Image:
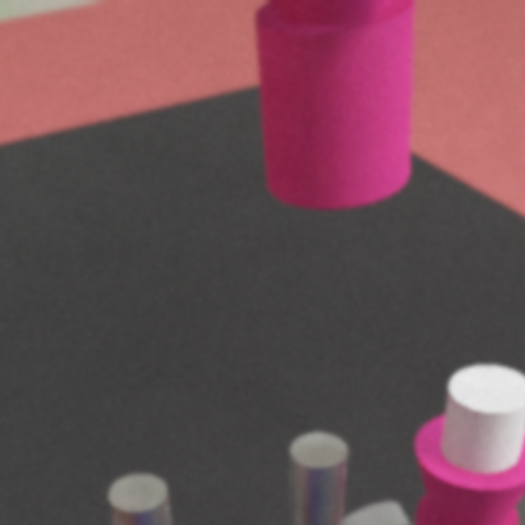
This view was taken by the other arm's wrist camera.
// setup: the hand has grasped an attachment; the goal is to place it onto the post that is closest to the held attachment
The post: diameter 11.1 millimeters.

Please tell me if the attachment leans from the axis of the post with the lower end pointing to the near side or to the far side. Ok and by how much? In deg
0°
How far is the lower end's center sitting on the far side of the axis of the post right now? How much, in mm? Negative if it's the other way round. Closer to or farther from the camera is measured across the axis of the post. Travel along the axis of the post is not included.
1.2
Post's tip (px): (318, 450)
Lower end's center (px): (337, 178)
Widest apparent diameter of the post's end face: 57 px
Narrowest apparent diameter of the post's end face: 35 px
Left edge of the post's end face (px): (290, 449)
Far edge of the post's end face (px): (319, 433)
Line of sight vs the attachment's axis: 67°
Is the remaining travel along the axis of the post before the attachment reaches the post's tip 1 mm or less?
No
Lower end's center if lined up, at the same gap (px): (329, 181)
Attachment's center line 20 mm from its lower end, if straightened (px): (344, 38)
